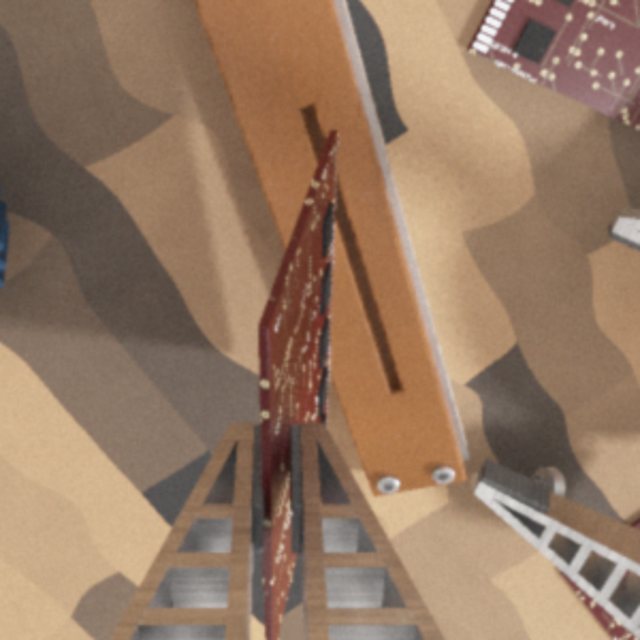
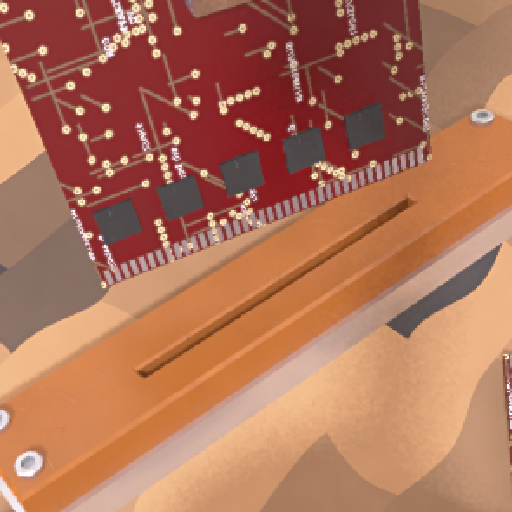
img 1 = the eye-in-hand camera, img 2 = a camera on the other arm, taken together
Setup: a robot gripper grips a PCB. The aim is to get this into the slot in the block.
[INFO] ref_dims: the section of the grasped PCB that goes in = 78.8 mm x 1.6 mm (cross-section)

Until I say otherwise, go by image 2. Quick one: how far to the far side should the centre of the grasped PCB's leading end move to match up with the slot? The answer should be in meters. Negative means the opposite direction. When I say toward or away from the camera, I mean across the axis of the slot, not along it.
-0.0059

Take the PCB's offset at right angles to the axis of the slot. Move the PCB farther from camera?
No

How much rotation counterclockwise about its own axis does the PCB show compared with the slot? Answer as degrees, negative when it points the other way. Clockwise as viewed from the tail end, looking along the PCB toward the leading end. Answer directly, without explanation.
-18

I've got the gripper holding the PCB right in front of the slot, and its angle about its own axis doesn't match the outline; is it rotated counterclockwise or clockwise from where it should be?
It's rotated 18° clockwise from where it should be.

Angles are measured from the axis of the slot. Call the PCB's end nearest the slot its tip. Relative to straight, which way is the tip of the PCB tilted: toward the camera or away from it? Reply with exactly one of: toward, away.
toward

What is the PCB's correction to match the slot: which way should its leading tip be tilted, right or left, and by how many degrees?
Left, 5 degrees

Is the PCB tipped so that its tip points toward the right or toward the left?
Its tip points toward the right.

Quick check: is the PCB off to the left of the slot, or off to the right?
It's off to the left.

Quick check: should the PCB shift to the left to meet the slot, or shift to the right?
It should shift to the right.
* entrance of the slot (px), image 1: (355, 263)
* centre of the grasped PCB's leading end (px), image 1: (329, 291)
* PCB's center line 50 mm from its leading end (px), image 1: (284, 452)
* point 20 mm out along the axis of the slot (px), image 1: (357, 312)
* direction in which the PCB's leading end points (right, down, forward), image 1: [0.20, -0.56, 0.80]
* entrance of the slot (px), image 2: (284, 279)
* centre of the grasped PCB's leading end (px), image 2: (268, 222)
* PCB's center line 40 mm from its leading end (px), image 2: (225, 40)
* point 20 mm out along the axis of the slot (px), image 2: (275, 207)
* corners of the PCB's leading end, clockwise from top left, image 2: (109, 282), (421, 160), (424, 163), (111, 286)
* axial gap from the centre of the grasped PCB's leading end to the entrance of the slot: 0.0122 m
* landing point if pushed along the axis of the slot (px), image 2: (274, 264)
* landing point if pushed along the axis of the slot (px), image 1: (329, 263)

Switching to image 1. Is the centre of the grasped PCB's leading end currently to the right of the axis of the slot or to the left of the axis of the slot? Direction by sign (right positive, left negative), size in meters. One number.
-0.0061

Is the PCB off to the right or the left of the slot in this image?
The left
